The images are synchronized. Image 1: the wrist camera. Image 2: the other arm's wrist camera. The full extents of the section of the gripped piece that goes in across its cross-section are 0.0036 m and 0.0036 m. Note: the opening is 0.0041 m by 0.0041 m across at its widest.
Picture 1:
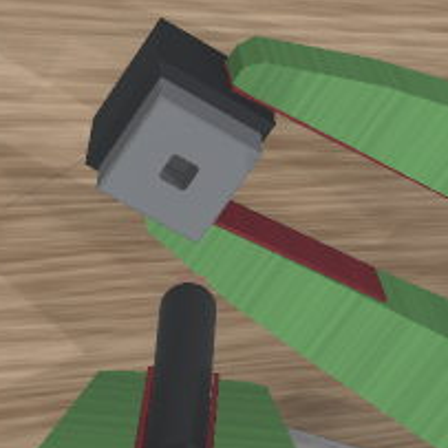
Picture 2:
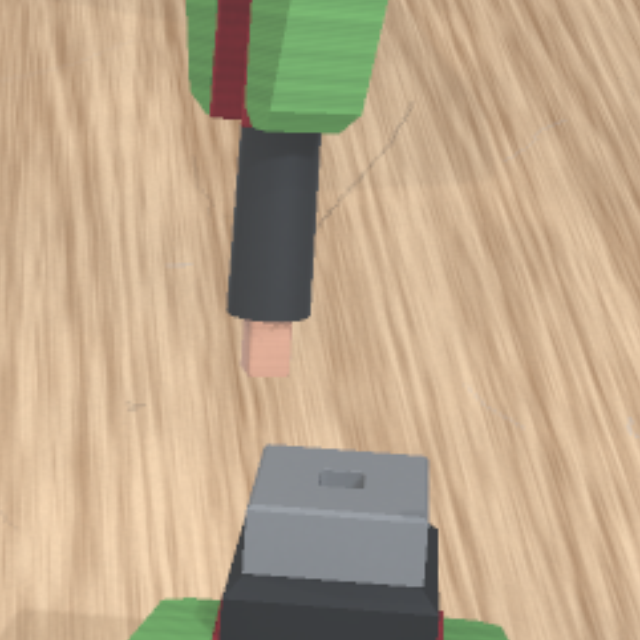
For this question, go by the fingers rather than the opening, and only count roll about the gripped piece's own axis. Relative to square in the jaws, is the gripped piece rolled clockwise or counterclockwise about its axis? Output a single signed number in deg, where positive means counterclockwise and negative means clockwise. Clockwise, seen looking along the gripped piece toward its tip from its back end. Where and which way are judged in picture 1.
-10

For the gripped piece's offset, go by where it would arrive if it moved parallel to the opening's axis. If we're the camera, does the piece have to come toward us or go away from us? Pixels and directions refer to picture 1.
toward us

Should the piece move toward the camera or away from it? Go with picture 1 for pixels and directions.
toward

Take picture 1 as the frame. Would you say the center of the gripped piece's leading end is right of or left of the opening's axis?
right

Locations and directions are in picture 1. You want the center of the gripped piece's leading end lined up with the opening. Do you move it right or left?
left

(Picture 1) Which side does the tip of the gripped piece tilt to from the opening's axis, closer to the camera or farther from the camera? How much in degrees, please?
farther, 1 degree

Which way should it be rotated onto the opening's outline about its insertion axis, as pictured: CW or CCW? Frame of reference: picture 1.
CW

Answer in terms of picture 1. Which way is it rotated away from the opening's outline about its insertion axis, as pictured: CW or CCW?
CCW
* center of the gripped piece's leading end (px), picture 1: (190, 285)
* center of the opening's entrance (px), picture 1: (178, 172)
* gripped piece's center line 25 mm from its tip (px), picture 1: (179, 411)
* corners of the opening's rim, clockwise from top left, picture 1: (173, 153), (200, 168), (183, 192), (157, 177)
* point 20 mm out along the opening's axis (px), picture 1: (175, 255)
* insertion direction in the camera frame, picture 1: [-0.03, -0.32, 0.95]
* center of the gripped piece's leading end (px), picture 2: (264, 371)
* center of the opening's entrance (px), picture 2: (342, 478)
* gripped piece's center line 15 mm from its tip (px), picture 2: (276, 200)
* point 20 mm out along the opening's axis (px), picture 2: (357, 265)
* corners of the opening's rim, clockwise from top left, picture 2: (321, 469), (365, 472), (363, 489), (318, 485)
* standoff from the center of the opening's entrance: 12 mm
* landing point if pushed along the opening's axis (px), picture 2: (256, 499)
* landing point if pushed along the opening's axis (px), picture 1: (190, 236)
